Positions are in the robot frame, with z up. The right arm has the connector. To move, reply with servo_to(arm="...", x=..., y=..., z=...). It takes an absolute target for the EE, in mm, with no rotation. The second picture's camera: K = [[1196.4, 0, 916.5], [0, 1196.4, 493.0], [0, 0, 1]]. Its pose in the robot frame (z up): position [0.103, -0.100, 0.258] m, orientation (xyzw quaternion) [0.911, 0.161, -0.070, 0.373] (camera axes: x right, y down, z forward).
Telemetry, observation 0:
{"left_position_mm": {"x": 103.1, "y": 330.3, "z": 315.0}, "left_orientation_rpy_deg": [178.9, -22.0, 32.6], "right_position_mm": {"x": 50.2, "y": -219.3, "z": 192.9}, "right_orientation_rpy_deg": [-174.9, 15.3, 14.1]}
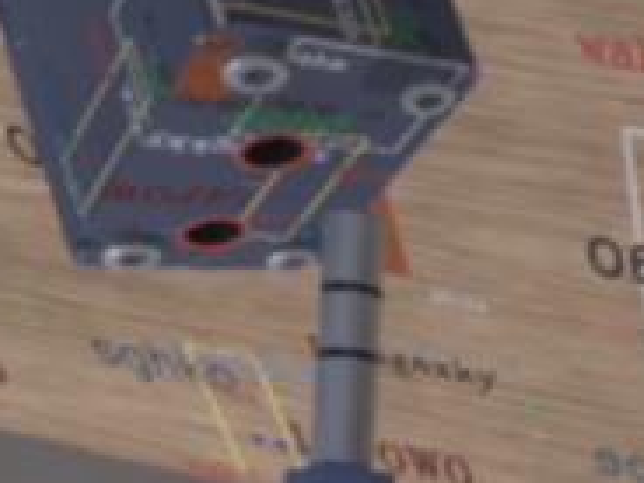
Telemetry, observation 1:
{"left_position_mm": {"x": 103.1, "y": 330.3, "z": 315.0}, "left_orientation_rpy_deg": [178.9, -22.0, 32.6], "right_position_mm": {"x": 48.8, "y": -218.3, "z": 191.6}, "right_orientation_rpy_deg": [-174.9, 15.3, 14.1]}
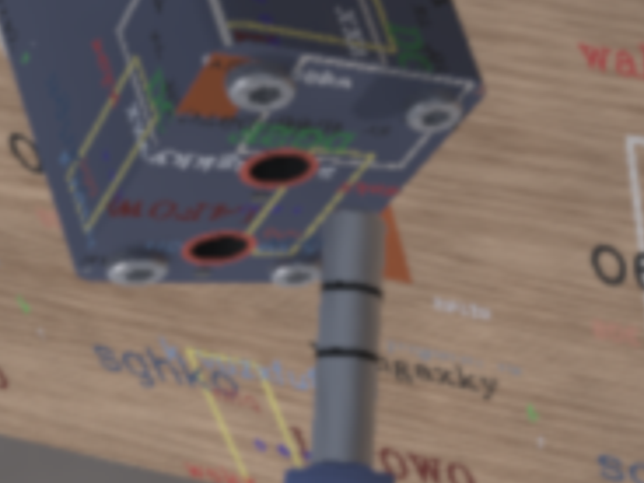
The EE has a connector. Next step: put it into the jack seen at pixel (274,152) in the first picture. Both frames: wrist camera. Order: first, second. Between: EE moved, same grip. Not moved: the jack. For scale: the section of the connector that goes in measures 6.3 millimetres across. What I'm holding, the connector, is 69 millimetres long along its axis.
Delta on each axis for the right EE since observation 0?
{"x": -1.4, "y": 1.0, "z": -1.3}
